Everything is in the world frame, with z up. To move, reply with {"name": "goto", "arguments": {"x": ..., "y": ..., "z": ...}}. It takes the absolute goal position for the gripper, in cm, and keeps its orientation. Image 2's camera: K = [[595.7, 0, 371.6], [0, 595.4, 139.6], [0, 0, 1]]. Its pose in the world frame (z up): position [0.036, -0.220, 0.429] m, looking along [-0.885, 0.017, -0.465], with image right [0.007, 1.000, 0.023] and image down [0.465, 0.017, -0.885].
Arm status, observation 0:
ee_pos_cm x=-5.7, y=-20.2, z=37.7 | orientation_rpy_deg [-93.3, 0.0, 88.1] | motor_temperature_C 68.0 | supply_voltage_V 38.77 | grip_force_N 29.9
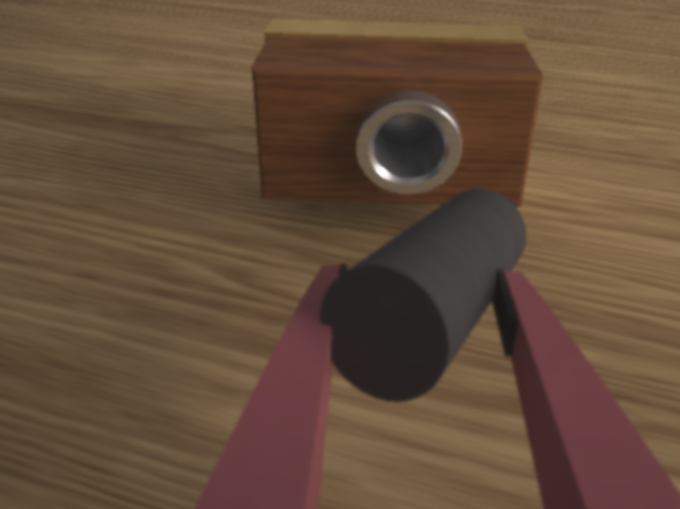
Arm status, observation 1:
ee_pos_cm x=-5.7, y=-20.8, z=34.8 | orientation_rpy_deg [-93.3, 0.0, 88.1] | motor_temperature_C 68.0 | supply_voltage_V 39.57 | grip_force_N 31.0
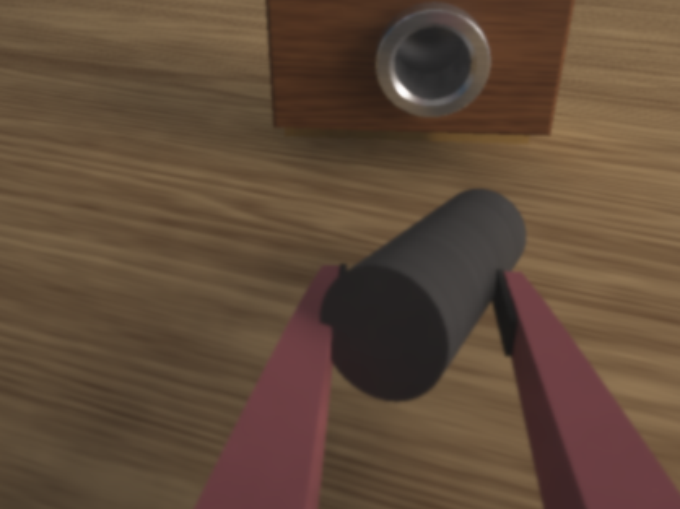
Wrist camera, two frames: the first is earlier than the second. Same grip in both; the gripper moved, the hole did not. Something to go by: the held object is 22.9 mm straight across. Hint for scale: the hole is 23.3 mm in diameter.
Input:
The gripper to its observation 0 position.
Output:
{"name": "goto", "arguments": {"x": -5.7, "y": -20.2, "z": 37.7}}
